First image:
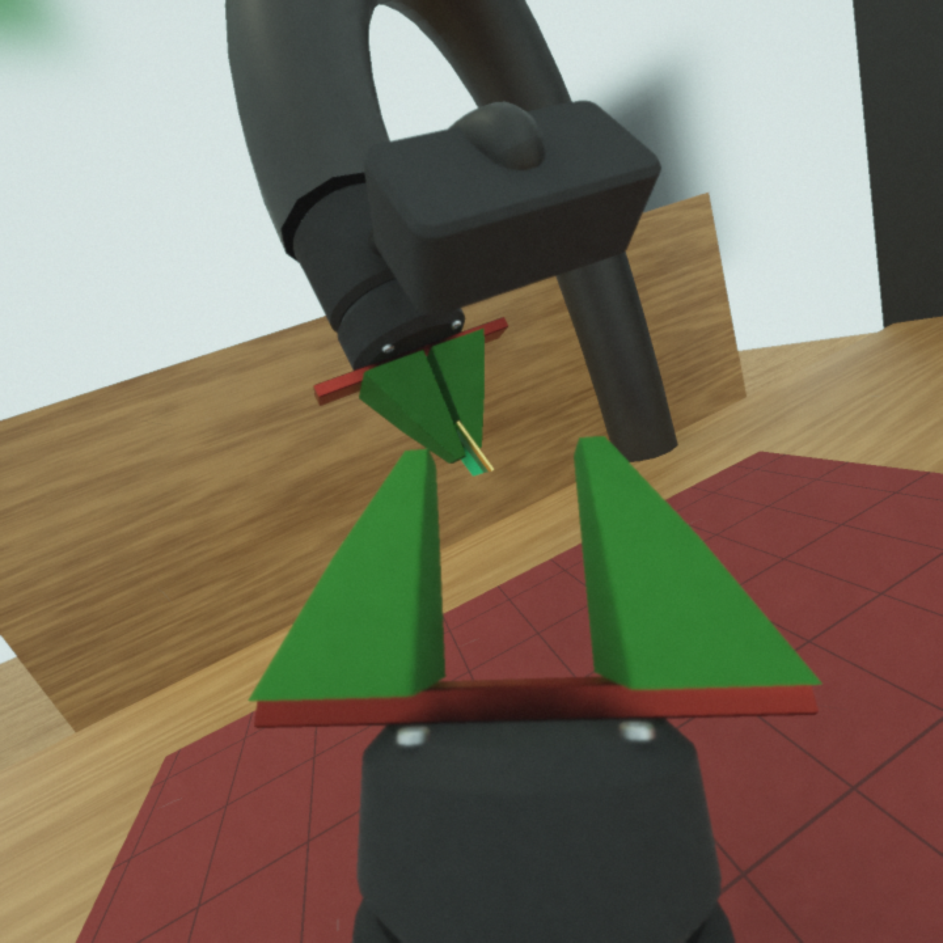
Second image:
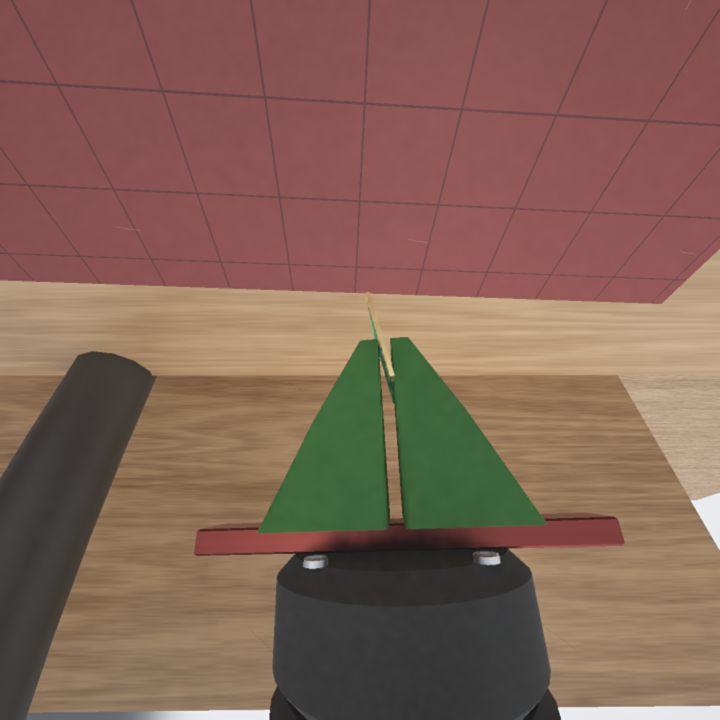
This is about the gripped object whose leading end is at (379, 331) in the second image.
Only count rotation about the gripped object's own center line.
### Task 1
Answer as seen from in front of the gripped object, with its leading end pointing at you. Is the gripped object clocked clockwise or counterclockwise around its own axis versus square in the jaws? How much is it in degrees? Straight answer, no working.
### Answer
counterclockwise, 11°

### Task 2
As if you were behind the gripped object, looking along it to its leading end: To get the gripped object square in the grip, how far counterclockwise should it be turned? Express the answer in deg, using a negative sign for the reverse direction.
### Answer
11

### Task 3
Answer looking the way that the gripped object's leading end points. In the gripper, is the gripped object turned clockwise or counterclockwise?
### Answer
clockwise

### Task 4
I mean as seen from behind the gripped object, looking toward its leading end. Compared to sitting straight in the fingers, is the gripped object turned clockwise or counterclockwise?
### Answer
clockwise
